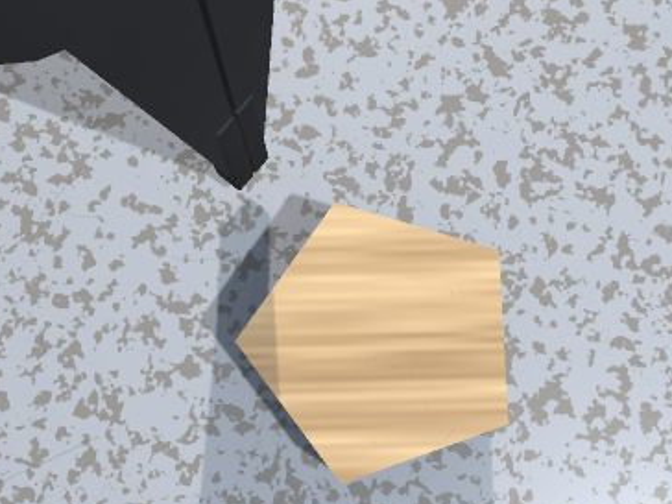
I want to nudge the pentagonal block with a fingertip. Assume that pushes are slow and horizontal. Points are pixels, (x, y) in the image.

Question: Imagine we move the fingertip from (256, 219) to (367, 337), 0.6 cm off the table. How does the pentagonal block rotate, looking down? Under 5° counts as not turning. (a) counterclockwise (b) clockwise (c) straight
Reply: c
